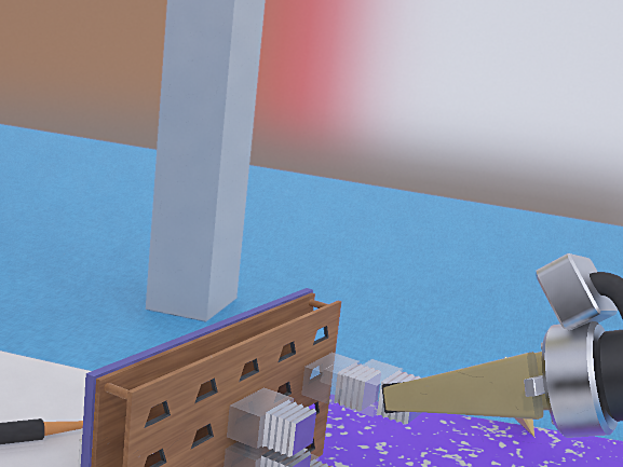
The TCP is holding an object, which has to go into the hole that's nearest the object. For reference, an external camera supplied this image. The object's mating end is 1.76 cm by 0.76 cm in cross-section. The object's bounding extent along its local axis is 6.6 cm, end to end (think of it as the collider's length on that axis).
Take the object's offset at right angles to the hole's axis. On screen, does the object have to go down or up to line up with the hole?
Up
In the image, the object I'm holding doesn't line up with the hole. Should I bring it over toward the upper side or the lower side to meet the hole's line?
upper
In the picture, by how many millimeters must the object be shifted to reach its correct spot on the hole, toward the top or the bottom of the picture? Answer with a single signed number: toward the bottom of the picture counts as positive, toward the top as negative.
-5.4 mm
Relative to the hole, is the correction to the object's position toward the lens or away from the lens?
Toward the lens
